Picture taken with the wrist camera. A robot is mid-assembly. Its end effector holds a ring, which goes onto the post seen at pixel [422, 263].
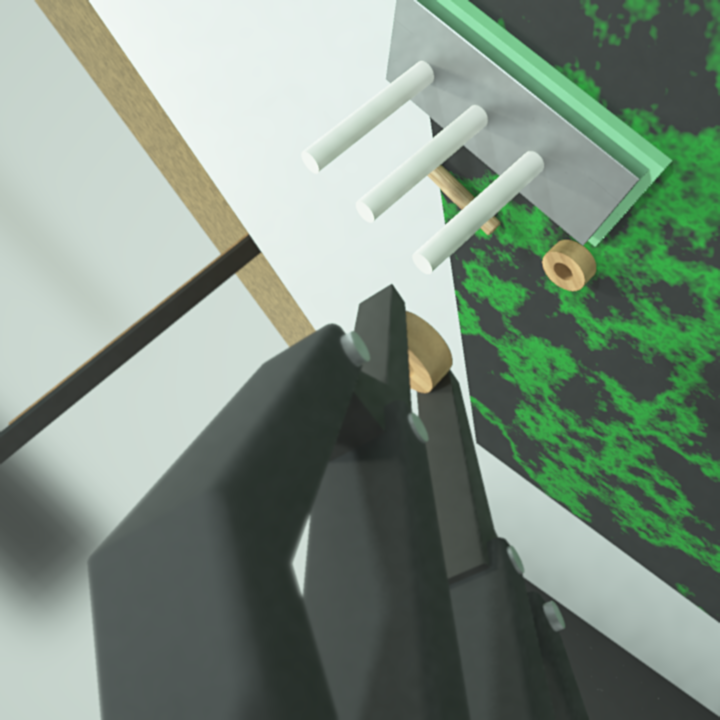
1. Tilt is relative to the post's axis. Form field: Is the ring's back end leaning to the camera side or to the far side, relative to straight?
The back end leans 3° to the camera side.
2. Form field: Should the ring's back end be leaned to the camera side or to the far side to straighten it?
The back end should be leaned 3° to the far side.
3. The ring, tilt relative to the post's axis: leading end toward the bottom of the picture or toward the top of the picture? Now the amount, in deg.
Up, 2°
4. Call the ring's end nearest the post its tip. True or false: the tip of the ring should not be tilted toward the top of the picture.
True
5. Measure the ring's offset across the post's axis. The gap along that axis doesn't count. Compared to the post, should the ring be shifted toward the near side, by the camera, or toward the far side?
Toward the far side, 41.3 mm.
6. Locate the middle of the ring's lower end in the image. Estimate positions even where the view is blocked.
(421, 339)
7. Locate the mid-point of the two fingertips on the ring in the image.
(410, 345)
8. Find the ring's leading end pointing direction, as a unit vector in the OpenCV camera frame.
[0.66, -0.67, 0.32]
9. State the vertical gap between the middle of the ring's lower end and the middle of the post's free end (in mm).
34.4 mm
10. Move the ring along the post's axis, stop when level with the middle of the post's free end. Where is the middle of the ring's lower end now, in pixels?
(510, 254)
